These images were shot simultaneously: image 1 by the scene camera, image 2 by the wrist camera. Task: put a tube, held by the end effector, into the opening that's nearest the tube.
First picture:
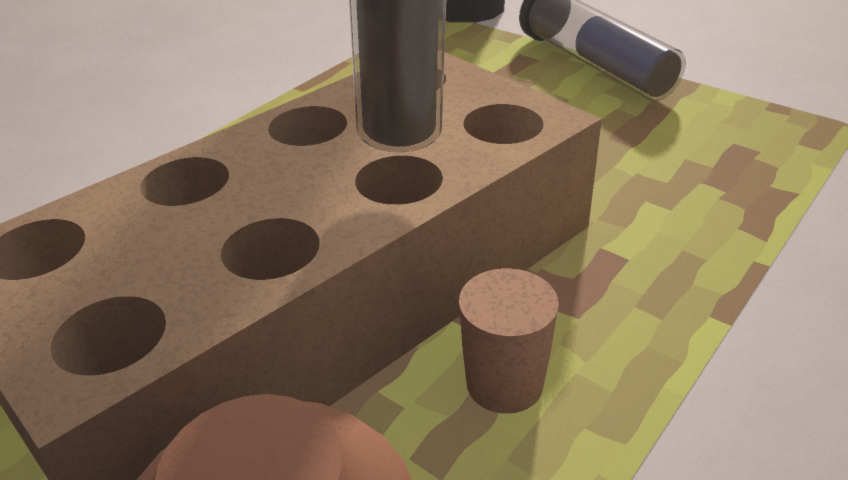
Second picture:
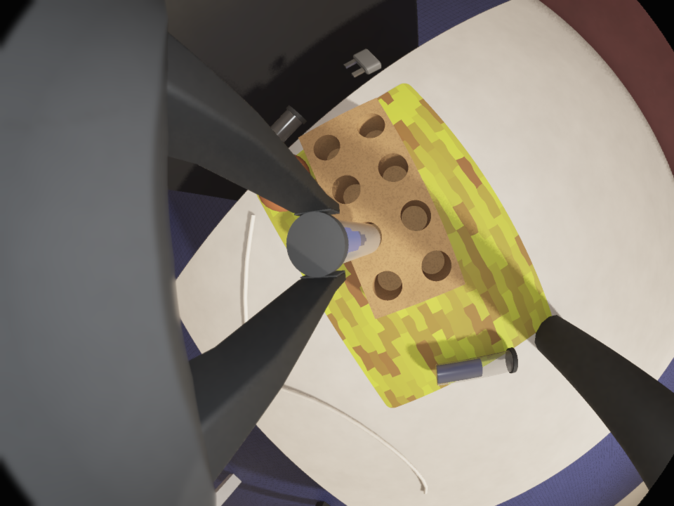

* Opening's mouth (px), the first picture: (398, 179)
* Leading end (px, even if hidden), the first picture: (399, 129)
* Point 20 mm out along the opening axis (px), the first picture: (395, 127)
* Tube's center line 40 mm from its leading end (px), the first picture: (397, 16)
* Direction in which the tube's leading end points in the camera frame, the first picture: [-0.01, 0.73, 0.68]
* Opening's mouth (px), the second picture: (366, 236)
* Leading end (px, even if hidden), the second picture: (365, 238)
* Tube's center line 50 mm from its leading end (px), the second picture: (347, 240)
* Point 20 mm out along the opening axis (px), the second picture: (363, 237)
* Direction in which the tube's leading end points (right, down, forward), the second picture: [0.36, -0.08, 0.93]
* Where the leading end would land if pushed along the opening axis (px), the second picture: (368, 238)
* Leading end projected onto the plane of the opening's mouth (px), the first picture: (402, 175)
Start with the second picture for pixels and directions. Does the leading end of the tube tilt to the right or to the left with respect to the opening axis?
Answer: Right
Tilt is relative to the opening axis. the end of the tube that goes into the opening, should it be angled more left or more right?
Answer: left
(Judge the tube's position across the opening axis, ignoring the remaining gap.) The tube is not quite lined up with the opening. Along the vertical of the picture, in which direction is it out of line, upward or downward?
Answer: Downward
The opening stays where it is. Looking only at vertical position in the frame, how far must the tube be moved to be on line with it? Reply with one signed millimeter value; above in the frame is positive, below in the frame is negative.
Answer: +1.7 mm
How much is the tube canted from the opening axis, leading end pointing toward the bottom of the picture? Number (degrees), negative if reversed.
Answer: -0.9
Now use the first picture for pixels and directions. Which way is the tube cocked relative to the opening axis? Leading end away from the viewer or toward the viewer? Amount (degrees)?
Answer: Away, 4.6 deg
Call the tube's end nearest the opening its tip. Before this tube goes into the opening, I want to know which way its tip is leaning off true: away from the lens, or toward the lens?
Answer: Away from the lens
